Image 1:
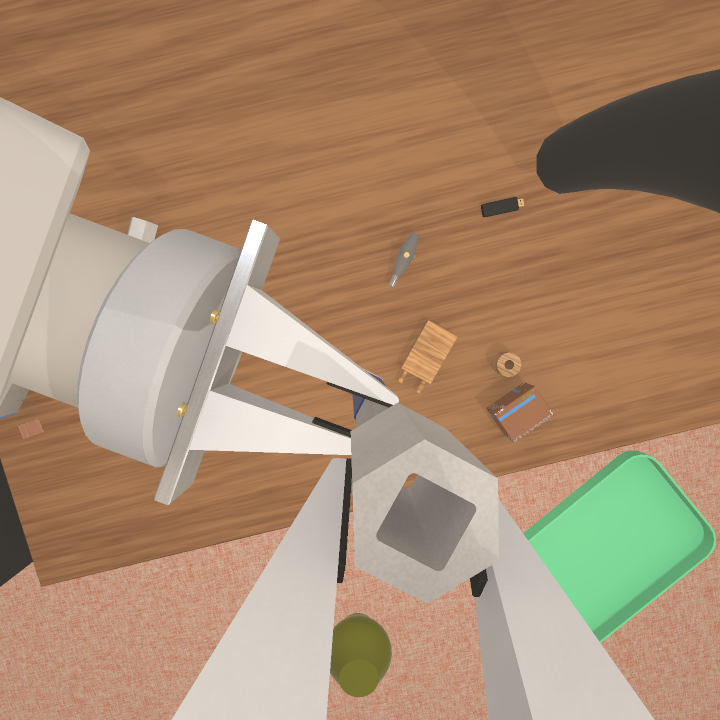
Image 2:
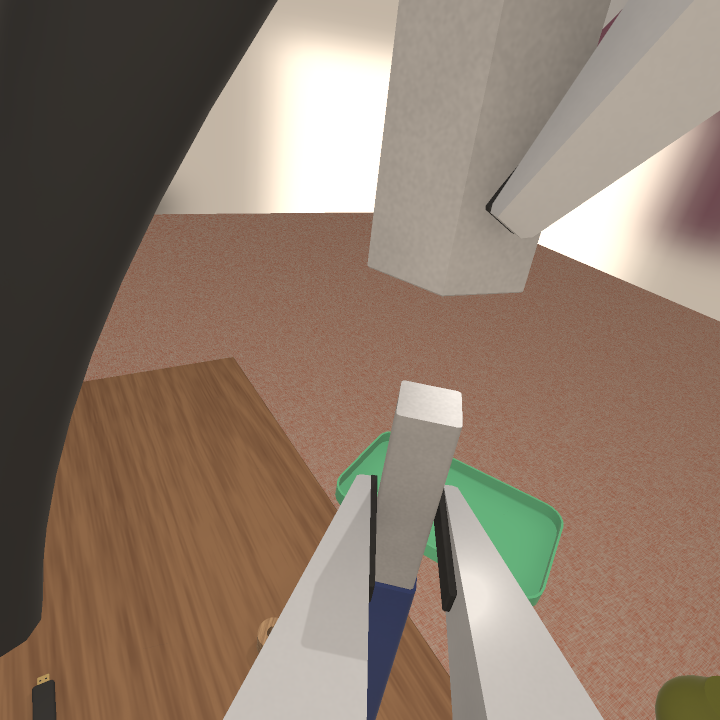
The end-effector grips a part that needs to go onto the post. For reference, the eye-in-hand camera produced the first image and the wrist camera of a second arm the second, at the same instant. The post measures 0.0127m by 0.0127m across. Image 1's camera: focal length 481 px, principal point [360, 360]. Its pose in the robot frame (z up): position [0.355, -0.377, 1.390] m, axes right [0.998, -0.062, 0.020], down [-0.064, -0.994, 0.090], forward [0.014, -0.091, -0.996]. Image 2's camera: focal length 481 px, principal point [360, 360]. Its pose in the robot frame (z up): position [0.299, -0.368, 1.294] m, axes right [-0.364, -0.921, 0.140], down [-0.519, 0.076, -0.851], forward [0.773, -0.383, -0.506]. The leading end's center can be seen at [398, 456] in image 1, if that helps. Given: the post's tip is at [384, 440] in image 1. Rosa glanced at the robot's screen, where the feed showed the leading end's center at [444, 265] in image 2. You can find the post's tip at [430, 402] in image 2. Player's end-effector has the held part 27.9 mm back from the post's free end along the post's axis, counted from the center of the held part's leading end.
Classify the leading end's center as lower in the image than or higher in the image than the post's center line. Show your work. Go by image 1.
Leading end at [398, 456], post at [384, 440]
Gap along the axis ≈ 27.9 mm
Pushed straight on, it lands at [389, 431]
Its miss has a component of 9.1 px up in the image
Scale that way ≈ 3.1 px/mm
Offset = 9.1 / 3.1 = 2.9 mm
Answer: Higher
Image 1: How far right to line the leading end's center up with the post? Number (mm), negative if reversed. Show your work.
Leading end at [398, 456], post at [384, 440]
Gap along the axis ≈ 27.9 mm
Pushed straight on, it lands at [389, 431]
Its miss has a component of 4.8 px right
Scale that way ≈ 3.15 px/mm
Offset = 4.8 / 3.15 = 1.5 mm
Answer: -1.5
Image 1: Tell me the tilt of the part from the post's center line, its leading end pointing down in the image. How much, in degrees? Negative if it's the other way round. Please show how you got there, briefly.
Leading end at [398, 456]
30 mm back along its center line: [415, 495]
If it were straight, that would be at [415, 499]
The difference has a component of 4.2 px up in the image
At about 4.94 px/mm, that's 4.2 / 4.94 = 0.9 mm
Its rear end leans asin(0.9 / 30) = 2° that way, so its leading end points down in the image
Answer: 2
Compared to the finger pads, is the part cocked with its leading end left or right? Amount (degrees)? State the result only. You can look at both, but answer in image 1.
0°
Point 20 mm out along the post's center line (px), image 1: [390, 459]
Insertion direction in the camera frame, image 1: [-0.03, -0.08, 1.00]
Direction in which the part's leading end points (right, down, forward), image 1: [-0.03, -0.06, 1.00]
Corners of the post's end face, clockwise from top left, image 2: [401, 379], [461, 391], [462, 428], [395, 414]
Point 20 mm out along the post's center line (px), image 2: [453, 311]
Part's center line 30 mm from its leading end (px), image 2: [487, 58]
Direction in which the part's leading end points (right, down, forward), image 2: [-0.11, 0.85, 0.51]
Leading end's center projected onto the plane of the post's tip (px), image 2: [413, 399]
